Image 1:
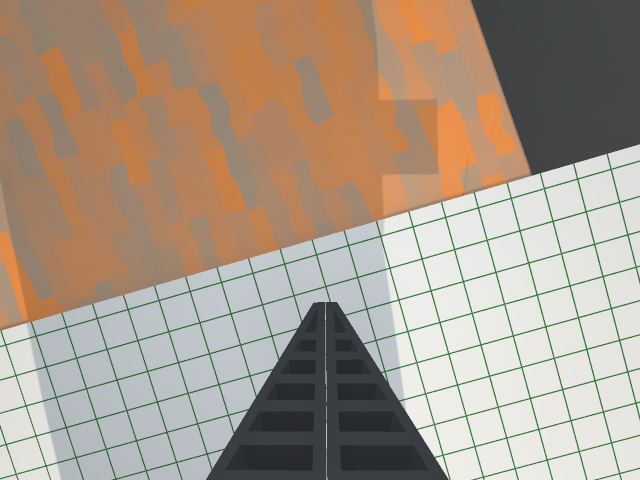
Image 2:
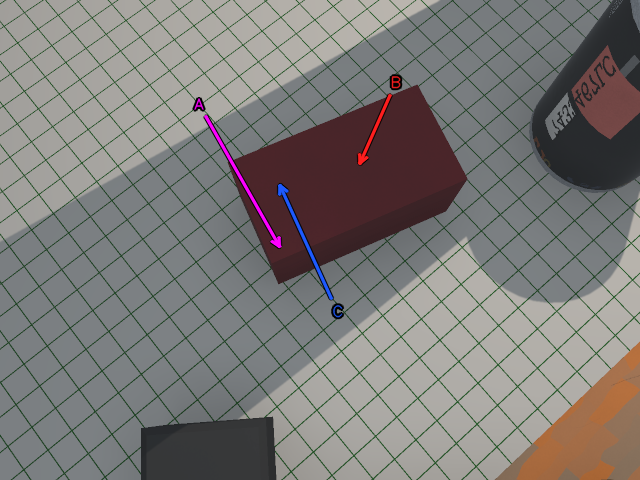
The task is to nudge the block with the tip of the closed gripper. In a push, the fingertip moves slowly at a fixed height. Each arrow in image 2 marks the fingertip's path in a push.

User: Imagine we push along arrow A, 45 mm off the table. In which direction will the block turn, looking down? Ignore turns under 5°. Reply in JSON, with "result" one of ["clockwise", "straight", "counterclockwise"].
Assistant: {"result": "counterclockwise"}
